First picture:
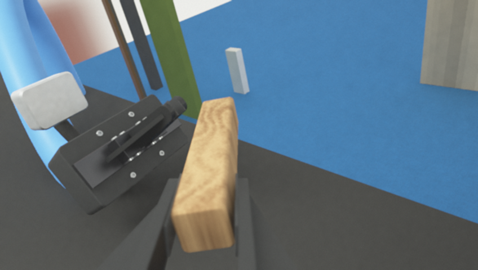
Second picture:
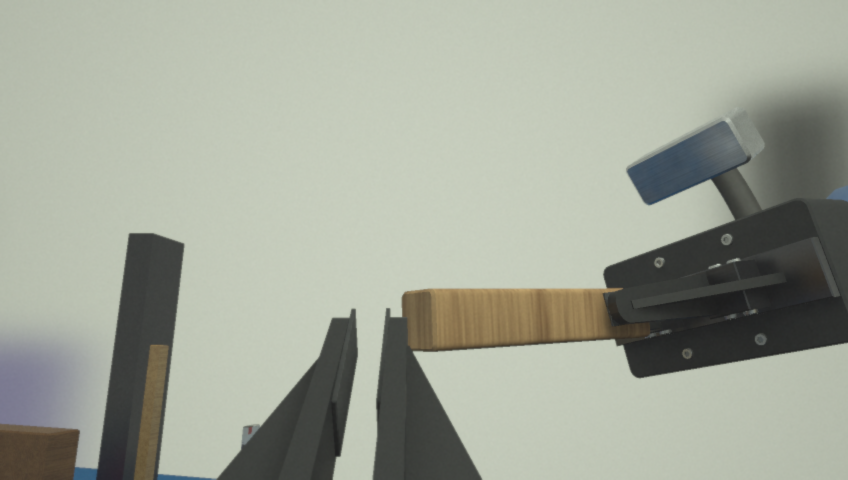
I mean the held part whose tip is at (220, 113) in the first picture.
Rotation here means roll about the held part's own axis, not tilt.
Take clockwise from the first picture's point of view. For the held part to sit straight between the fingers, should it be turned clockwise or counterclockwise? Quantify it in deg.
clockwise, 10.9°
